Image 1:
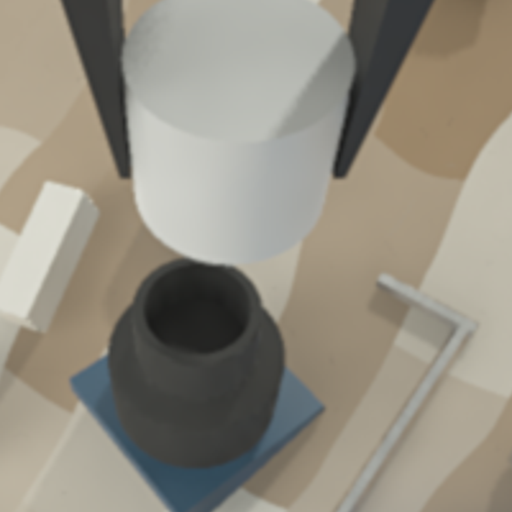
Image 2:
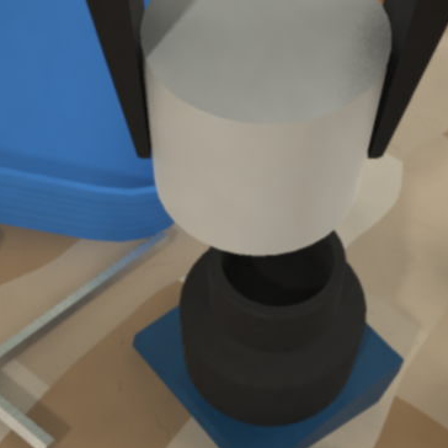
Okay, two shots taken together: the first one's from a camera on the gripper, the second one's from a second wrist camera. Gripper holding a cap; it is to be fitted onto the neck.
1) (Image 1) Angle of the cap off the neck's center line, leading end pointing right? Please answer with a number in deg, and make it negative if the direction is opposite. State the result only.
0.4

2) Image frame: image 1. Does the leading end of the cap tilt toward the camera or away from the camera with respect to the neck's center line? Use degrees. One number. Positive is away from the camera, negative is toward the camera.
1.2

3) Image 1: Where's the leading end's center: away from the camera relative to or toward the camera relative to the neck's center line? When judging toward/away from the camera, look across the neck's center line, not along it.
Away

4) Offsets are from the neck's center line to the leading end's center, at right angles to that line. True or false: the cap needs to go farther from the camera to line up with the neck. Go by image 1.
False
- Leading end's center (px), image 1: (229, 187)
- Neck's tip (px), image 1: (197, 307)
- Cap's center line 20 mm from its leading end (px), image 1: (234, 110)
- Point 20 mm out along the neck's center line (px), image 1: (198, 255)
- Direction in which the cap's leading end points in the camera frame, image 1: [0.00, 0.48, 0.88]
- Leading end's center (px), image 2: (256, 172)
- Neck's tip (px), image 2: (277, 257)
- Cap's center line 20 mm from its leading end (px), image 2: (262, 88)
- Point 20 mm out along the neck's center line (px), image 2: (282, 202)
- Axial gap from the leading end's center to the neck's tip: 35.4 mm
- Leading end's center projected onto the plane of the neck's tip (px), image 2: (251, 276)
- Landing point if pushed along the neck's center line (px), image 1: (222, 290)
